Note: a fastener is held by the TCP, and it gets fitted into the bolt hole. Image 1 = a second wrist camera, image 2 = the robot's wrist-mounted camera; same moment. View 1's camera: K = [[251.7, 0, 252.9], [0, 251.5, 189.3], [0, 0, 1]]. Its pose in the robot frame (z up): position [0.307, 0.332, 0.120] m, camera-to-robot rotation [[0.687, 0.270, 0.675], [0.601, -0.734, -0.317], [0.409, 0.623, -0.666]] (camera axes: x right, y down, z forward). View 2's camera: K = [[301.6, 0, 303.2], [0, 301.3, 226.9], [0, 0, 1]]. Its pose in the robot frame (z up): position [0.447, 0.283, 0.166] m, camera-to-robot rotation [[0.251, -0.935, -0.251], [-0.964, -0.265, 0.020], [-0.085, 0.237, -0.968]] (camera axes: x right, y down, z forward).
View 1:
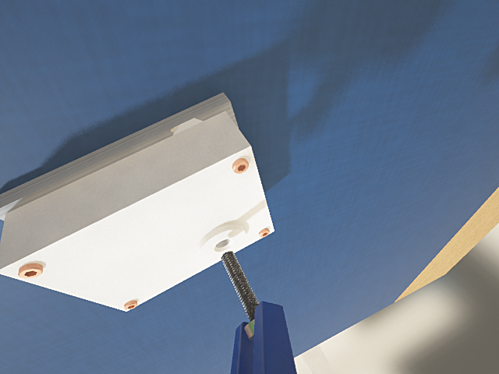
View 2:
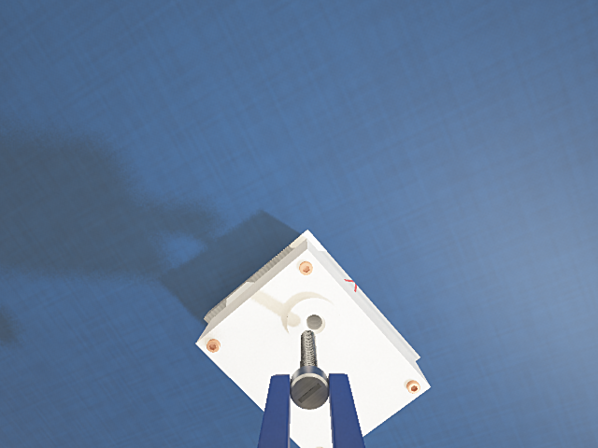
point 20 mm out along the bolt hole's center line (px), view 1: [242, 286]
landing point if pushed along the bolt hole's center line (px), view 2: [308, 328]
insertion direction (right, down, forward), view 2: [0.00, -0.17, 0.99]
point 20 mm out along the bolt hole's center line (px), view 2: [315, 351]
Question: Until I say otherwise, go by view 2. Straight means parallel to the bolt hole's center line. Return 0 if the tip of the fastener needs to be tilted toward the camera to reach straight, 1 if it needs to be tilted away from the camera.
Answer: 0
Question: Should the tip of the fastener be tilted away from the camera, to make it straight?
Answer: No
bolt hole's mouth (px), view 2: [314, 323]
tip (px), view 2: [308, 336]
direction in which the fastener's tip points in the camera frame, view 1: [-0.46, -0.69, 0.56]
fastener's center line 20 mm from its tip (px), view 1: [248, 298]
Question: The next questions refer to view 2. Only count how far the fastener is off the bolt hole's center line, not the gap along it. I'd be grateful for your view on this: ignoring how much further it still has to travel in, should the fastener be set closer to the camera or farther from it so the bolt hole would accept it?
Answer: closer
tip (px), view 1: [226, 254]
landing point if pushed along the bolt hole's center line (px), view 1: [221, 242]
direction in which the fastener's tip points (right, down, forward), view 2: [0.00, -0.13, 0.99]
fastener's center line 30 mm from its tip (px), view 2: [309, 387]
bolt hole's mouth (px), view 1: [223, 245]
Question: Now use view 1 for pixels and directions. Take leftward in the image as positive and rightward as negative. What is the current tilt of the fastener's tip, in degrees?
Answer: 2°
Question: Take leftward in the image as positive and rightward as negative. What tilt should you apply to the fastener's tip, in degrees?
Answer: -2°
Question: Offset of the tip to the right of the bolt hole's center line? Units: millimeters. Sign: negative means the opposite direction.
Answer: 0
